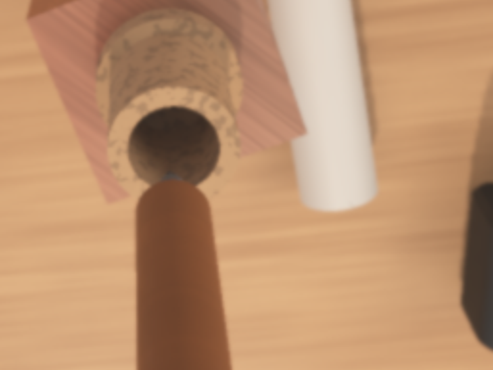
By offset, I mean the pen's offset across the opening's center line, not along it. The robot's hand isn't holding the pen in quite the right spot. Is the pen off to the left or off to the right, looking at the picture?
It's off to the left.

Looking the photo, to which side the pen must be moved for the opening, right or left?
Right
